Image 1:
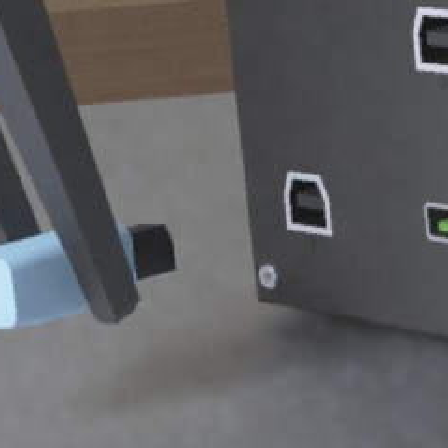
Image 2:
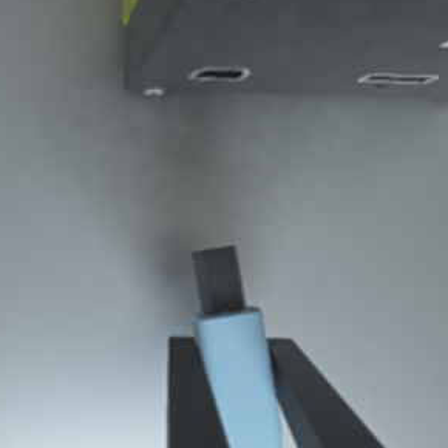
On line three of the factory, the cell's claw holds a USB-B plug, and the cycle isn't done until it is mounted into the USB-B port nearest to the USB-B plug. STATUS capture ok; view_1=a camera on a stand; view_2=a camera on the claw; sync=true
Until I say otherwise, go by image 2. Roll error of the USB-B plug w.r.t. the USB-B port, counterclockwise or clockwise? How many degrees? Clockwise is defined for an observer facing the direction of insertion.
5 degrees counterclockwise
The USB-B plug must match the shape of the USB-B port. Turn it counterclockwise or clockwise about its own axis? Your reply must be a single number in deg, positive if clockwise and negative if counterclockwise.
5
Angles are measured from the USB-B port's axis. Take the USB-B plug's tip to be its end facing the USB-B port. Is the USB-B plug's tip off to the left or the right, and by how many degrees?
The left, 11°
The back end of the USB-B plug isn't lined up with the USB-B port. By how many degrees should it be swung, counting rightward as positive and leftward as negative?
-11°
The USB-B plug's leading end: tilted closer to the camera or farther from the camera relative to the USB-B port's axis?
farther
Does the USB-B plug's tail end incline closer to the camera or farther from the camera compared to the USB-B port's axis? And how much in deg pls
2 degrees closer
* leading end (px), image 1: (155, 246)
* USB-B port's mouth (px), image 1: (307, 203)
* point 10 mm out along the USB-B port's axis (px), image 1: (262, 216)
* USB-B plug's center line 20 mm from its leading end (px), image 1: (73, 269)
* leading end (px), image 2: (214, 248)
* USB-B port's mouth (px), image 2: (220, 73)
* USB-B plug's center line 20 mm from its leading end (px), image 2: (232, 353)
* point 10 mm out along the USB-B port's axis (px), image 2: (219, 127)
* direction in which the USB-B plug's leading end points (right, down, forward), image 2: [-0.16, -0.99, 0.02]
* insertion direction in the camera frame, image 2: [0.01, -1.00, -0.04]
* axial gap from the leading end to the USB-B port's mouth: 32.5 mm
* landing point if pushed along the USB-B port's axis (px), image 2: (217, 73)
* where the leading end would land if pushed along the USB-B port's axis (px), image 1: (304, 201)
